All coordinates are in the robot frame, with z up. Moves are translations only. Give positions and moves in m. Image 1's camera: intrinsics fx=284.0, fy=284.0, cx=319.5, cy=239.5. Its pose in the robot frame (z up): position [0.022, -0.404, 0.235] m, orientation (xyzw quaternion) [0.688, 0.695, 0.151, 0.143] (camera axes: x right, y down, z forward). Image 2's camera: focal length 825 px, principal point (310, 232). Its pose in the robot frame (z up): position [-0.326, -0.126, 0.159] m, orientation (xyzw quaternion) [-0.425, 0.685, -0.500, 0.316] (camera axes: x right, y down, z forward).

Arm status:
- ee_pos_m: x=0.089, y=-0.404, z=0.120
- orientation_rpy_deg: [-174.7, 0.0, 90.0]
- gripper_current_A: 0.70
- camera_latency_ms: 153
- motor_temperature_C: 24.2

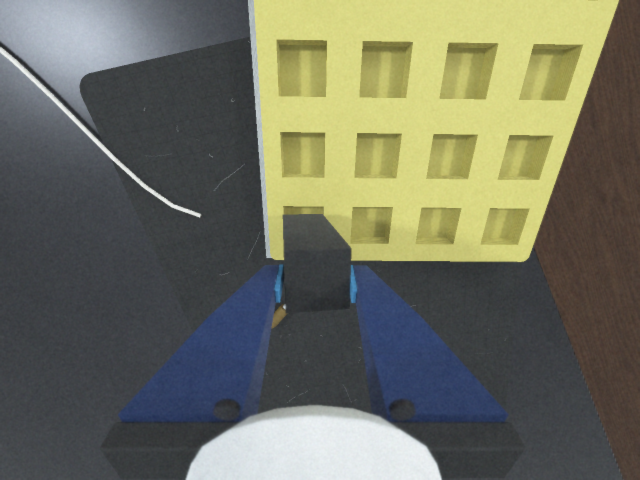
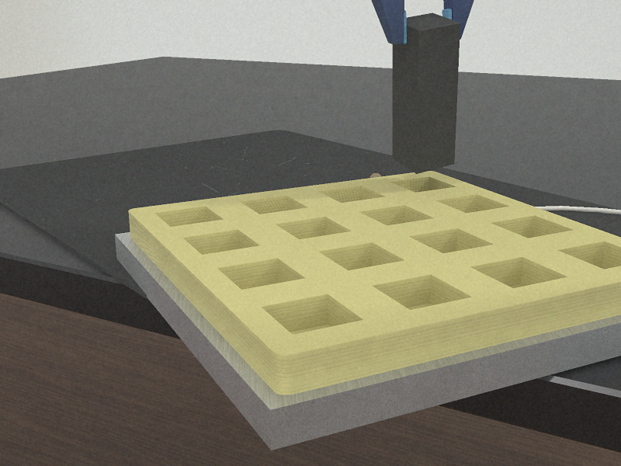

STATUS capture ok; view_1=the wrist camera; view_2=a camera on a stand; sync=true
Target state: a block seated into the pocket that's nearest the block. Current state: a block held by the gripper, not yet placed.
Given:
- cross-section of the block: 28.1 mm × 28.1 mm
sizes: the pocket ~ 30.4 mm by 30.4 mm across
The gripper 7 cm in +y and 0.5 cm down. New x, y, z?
x=0.089, y=-0.334, z=0.115
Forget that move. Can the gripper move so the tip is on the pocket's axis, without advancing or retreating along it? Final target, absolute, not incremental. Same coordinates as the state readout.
x=0.088, y=-0.404, z=0.120
